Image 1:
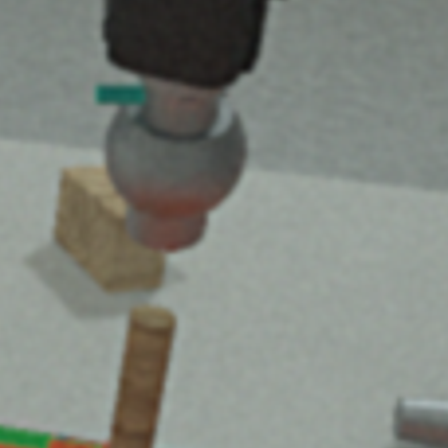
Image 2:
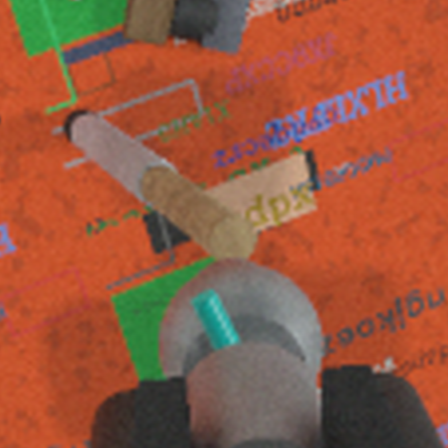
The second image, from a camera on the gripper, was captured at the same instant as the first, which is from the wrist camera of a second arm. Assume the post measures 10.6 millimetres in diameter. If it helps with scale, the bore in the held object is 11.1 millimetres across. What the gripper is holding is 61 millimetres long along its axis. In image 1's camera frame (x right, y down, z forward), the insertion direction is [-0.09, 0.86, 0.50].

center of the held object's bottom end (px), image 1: (165, 226)
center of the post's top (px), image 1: (153, 315)
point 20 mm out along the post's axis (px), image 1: (168, 233)
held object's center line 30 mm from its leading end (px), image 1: (180, 105)
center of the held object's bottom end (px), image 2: (232, 298)
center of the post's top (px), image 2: (233, 240)
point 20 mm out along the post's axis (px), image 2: (272, 269)
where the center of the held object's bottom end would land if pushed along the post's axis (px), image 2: (185, 256)
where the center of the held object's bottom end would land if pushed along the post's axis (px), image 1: (146, 338)
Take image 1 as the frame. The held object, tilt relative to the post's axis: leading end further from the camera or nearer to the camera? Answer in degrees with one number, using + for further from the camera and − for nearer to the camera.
18.2
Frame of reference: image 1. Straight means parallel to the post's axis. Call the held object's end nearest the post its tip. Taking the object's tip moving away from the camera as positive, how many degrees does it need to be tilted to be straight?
-18.2°
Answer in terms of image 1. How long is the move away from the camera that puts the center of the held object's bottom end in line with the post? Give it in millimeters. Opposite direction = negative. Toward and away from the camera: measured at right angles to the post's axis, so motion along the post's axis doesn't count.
11.1
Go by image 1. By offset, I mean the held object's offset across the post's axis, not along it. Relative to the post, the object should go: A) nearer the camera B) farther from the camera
B
